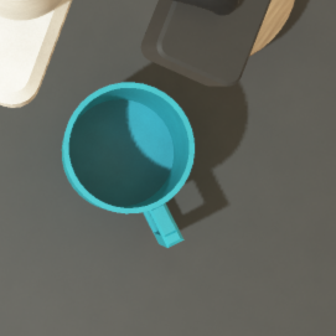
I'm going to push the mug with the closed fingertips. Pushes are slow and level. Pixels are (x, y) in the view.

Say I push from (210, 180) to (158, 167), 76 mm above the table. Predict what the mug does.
It slides along with almost no turn.

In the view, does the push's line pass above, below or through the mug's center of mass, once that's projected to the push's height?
Through it

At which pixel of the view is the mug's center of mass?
(127, 158)
